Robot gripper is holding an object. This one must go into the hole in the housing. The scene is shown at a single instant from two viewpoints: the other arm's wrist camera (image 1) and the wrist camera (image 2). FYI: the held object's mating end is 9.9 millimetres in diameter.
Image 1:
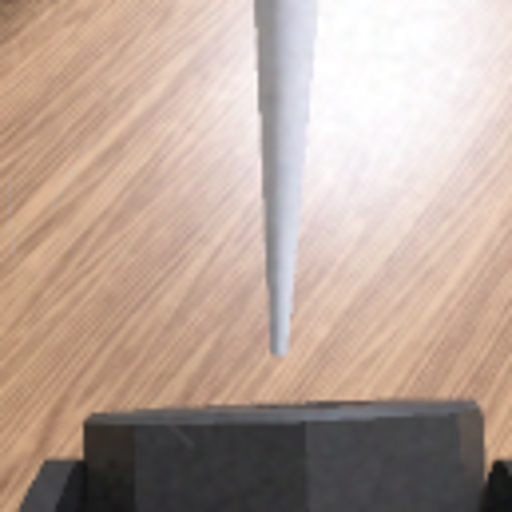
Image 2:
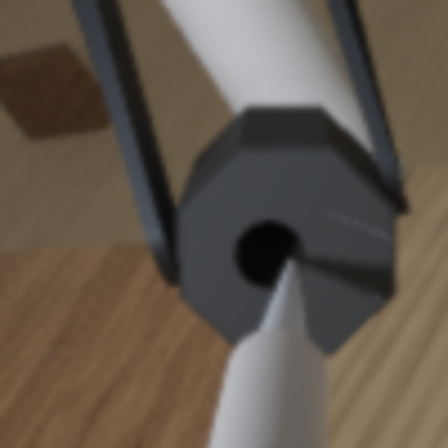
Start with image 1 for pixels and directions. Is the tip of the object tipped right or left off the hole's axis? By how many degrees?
3° left

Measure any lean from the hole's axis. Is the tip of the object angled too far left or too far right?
Too far left

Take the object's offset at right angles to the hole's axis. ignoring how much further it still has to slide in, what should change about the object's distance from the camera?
make it closer

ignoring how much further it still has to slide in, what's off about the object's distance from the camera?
it's too far
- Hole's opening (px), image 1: [314, 405]
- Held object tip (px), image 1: [278, 355]
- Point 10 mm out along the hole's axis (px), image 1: [310, 317]
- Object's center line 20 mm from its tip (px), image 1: [282, 187]
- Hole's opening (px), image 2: [269, 255]
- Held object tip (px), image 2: [292, 265]
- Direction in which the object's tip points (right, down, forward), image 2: [0.06, -0.22, 0.97]
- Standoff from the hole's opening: 0.59 cm
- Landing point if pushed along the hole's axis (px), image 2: [291, 257]
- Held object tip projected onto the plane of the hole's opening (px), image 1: [280, 406]
